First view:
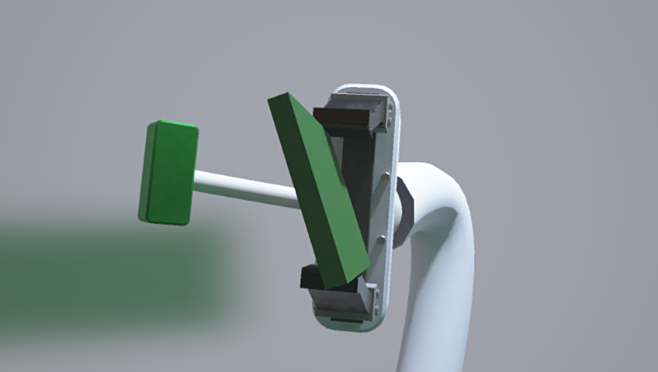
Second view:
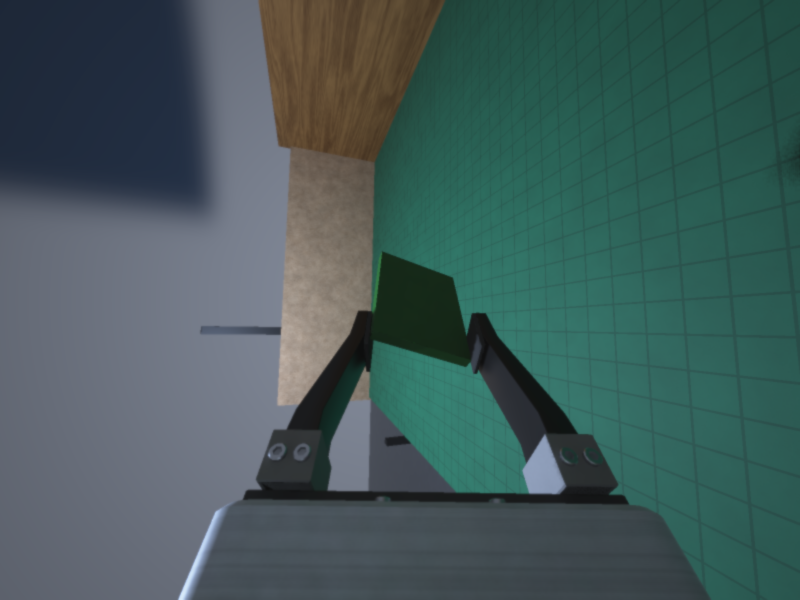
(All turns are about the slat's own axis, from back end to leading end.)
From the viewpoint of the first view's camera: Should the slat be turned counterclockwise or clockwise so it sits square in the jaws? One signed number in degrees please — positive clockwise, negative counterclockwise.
22

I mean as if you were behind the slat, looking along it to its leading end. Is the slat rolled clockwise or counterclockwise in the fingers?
Clockwise
